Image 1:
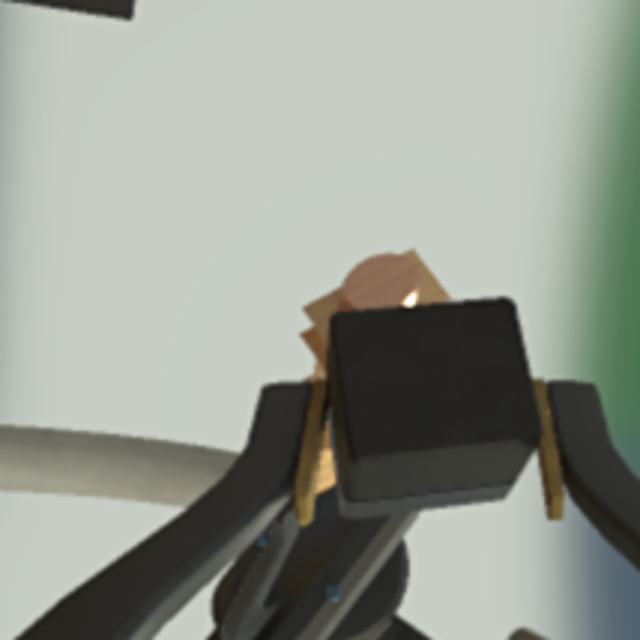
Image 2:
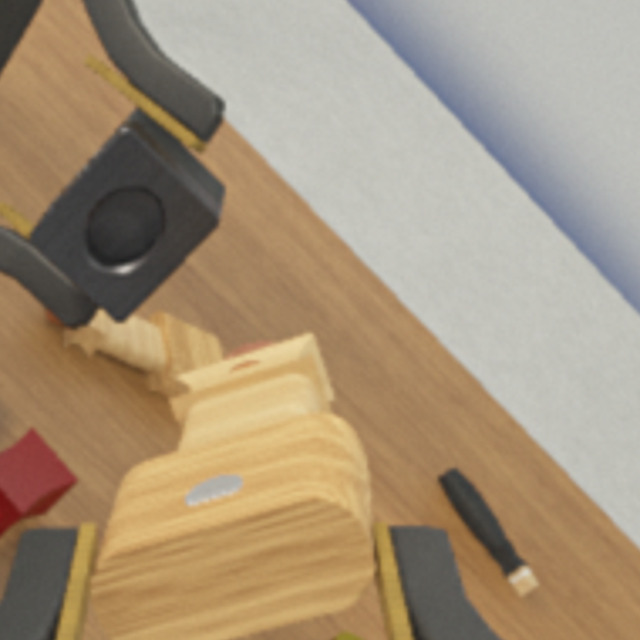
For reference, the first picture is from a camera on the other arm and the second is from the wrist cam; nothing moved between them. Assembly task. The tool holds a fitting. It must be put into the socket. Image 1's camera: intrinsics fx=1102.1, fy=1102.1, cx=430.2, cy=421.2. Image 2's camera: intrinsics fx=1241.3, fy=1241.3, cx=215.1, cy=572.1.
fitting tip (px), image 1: (381, 282)
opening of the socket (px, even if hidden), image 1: (415, 442)
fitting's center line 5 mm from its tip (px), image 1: (378, 295)
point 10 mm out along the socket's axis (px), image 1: (408, 463)
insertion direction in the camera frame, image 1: [0.12, -0.37, -0.92]
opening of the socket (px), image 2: (123, 230)
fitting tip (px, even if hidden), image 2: (257, 372)
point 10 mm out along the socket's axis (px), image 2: (116, 245)
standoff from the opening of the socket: 7 mm
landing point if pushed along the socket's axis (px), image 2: (258, 358)
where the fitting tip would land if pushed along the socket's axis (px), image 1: (385, 261)
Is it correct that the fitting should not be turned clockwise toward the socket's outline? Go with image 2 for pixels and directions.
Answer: Yes
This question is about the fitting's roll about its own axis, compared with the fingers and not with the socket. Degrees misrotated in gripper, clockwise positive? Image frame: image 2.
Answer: -19°
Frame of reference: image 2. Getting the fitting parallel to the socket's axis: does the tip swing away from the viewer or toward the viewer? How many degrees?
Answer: away, 1°
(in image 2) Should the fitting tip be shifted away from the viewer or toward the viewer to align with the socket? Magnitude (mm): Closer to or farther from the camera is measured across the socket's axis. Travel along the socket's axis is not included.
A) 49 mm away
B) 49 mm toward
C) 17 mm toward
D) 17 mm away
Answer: C
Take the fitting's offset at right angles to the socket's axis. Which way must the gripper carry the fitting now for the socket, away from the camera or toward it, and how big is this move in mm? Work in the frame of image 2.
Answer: Toward the camera, 17 mm.
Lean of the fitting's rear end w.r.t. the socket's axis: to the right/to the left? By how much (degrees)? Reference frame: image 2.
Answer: left, 1°
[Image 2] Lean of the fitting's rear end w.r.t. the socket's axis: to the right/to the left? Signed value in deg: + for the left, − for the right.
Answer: 1
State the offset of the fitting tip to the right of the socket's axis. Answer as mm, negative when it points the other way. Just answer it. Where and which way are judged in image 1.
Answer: -11
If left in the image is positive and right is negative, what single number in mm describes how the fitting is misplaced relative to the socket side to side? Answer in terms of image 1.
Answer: +11 mm
